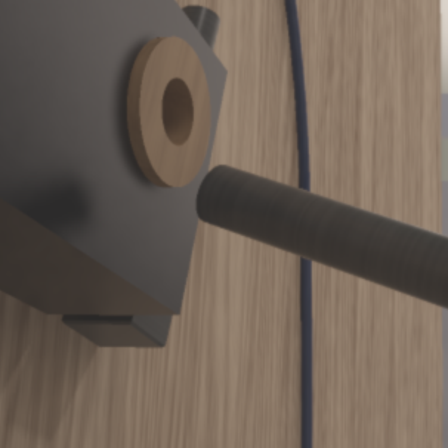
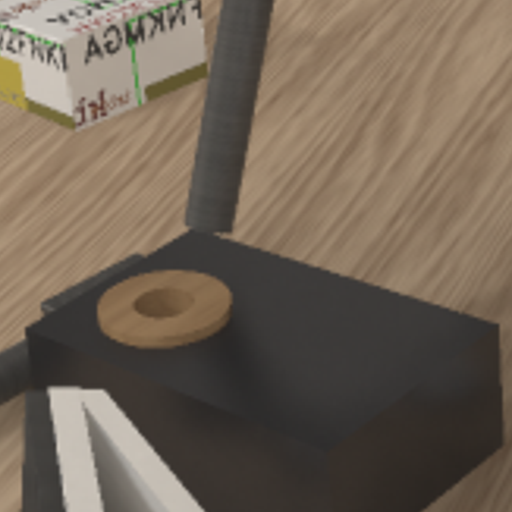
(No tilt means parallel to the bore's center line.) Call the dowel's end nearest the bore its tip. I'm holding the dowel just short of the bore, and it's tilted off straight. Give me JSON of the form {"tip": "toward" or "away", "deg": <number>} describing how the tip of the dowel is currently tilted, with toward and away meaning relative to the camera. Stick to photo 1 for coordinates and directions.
{"tip": "away", "deg": 12.0}
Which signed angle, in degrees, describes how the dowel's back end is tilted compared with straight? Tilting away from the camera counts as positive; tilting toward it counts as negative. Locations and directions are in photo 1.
-12.0°
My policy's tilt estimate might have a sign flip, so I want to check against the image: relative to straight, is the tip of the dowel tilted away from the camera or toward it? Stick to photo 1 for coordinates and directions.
The tip is tilted away from the camera.
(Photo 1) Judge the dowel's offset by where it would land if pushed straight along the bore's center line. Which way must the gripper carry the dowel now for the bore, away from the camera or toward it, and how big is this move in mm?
Away from the camera, 6.1 mm.
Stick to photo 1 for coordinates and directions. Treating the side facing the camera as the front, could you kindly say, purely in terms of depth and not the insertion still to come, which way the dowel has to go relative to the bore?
Toward the back
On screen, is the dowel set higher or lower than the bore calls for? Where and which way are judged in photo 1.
lower
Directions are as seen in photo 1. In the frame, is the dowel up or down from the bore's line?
It's down from the line in the frame.
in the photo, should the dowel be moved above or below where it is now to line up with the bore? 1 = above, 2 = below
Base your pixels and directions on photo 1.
1
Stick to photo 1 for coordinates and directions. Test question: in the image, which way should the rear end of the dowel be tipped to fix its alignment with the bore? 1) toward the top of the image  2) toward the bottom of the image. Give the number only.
1
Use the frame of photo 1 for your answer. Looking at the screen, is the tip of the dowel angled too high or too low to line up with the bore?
Too high
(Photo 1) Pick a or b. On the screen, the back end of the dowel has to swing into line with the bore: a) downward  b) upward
b
